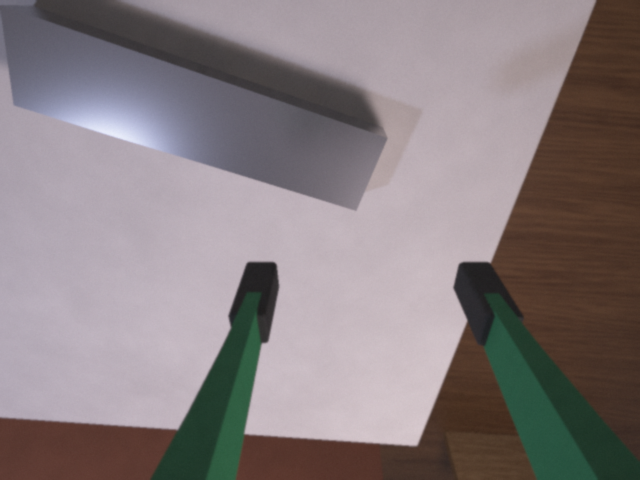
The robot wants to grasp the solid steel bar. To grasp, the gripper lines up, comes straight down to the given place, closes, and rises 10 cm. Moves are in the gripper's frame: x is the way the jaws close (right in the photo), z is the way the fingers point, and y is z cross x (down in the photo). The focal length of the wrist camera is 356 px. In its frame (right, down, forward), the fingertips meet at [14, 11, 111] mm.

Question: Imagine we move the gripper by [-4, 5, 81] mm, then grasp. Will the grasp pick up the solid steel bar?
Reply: No

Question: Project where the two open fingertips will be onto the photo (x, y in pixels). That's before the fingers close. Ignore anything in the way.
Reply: [292, 185] and [399, 184]

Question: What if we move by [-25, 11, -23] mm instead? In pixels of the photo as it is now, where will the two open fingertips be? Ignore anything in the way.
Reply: [182, 355] and [378, 357]

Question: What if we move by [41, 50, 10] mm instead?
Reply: [392, 355] and [529, 357]
